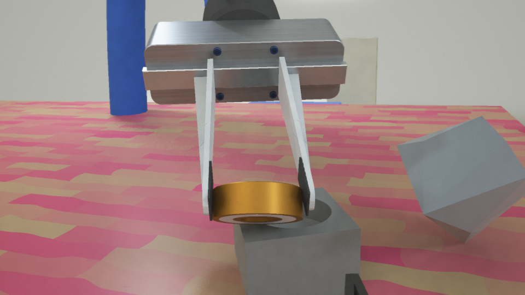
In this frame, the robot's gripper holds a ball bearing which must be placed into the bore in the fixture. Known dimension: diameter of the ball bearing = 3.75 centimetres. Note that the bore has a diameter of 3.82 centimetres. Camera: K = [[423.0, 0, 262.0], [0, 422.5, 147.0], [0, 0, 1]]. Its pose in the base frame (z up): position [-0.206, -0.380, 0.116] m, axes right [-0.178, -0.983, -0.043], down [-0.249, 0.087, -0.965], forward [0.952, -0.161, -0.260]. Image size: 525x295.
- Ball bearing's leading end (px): x=257, y=219
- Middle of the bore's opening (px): x=291, y=210
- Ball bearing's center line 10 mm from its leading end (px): x=257, y=195
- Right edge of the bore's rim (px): x=331, y=209
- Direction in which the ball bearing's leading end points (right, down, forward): [0.00, 0.96, -0.29]
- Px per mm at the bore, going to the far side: 0.8
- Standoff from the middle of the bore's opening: 1.00 cm
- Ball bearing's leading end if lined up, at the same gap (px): x=291, y=191
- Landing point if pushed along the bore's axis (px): x=258, y=241
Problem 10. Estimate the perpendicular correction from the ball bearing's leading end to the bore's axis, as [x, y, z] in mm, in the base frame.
[26.9, -21.1, 0.0]
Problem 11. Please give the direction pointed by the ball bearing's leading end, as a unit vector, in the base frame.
[-0.51, 0.13, -0.85]
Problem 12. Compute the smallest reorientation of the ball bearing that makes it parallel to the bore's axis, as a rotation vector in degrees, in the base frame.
[-8, -31, 0]
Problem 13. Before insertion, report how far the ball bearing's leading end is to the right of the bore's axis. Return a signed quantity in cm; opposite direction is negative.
-1.55
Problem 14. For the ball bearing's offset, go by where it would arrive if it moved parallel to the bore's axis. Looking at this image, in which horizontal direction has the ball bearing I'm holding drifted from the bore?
To the left.
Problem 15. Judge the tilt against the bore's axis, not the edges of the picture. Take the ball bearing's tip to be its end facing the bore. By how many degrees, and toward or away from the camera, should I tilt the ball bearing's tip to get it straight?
32 degrees, away from the camera.
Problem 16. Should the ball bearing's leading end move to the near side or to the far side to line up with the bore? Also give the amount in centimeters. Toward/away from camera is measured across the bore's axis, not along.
3.05 cm to the far side
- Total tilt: 32°
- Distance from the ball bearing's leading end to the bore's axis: 3.42 cm
